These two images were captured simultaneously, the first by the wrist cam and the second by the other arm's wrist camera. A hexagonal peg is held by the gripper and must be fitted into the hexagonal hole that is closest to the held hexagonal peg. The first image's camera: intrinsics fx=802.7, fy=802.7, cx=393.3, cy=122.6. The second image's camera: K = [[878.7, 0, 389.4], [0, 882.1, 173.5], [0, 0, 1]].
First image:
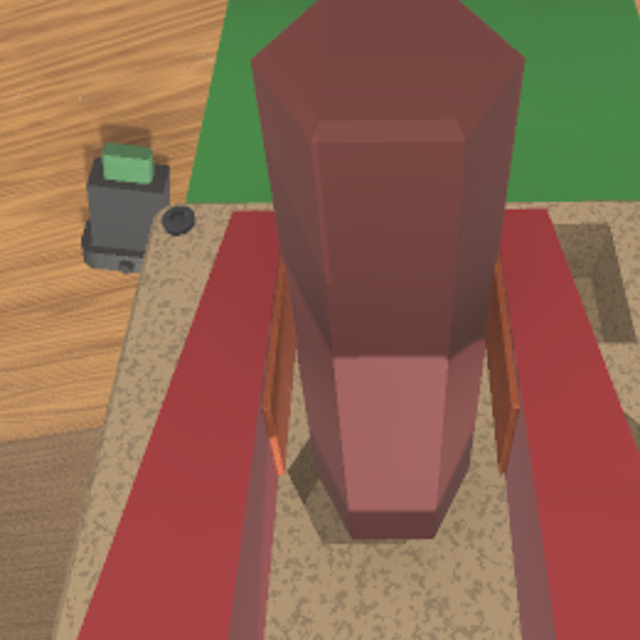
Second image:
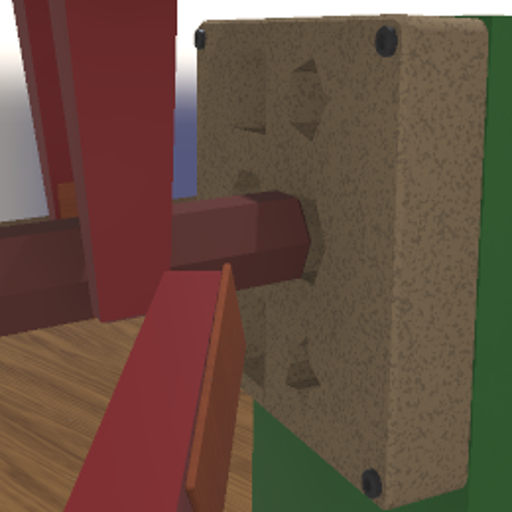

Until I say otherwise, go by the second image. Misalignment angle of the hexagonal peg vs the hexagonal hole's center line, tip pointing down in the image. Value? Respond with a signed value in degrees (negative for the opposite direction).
-3.8
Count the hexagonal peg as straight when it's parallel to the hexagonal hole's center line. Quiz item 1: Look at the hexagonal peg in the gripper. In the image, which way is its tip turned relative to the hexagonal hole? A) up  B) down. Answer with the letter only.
A
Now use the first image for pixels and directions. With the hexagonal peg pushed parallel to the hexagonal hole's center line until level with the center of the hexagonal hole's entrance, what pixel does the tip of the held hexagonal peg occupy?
(392, 474)
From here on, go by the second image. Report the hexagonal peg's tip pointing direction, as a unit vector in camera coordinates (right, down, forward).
[0.84, -0.11, 0.53]
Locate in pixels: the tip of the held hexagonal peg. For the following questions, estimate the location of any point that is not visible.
(292, 232)
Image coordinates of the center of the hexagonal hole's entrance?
(303, 238)
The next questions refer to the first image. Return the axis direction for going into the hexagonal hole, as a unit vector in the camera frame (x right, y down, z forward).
[0.00, 0.69, 0.73]
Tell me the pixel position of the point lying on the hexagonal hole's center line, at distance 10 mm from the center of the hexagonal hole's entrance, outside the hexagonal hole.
(363, 444)
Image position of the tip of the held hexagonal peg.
(392, 472)
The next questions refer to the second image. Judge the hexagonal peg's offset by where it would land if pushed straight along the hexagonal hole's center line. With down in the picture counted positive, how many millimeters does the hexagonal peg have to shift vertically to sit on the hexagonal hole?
1.5 mm
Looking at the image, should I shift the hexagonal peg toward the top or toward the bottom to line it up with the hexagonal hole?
Shift it toward the bottom of the image.
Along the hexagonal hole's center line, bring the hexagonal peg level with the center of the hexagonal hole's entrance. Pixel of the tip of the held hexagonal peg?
(295, 232)
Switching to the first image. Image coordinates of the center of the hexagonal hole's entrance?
(365, 471)
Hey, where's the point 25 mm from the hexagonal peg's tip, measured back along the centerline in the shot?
(391, 385)
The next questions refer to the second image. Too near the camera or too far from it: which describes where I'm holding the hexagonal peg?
Too far from it.
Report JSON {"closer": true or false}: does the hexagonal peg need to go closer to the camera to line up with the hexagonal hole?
{"closer": true}
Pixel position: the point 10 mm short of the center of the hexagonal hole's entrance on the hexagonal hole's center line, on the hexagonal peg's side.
(264, 241)
